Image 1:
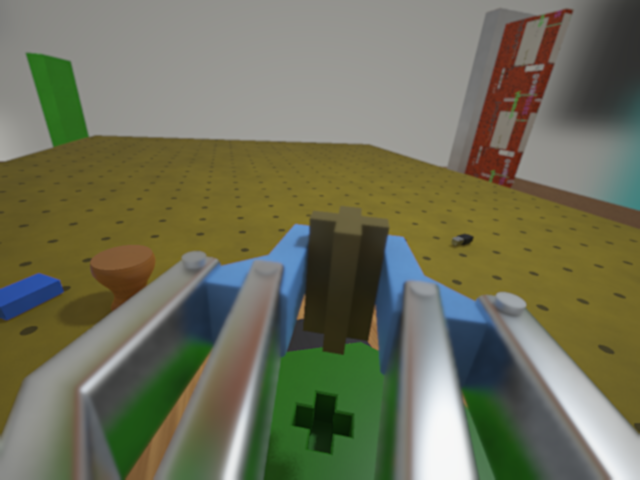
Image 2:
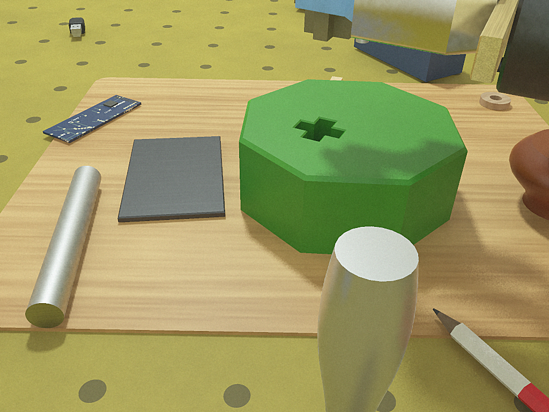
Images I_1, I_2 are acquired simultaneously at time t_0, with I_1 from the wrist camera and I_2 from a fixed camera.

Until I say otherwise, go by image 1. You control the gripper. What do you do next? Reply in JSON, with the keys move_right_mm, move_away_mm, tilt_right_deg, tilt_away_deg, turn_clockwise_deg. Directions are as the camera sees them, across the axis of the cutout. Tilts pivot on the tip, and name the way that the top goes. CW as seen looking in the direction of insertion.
{"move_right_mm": -0.7, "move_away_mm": 0.7, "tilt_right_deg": 0, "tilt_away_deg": 0, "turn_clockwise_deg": 0}
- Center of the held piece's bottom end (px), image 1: [335, 329]
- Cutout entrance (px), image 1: [323, 419]
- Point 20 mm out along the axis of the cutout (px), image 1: [327, 381]
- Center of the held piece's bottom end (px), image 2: [328, 33]
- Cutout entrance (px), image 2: [319, 128]
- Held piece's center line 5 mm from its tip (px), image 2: [329, 21]
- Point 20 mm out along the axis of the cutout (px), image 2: [322, 87]
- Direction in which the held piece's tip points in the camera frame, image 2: [-0.02, 0.81, 0.59]
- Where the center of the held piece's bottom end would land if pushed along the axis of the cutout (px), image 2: [321, 128]
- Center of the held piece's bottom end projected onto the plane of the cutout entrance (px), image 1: [324, 421]
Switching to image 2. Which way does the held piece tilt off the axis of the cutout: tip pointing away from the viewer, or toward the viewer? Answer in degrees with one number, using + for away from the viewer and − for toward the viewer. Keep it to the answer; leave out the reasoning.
0
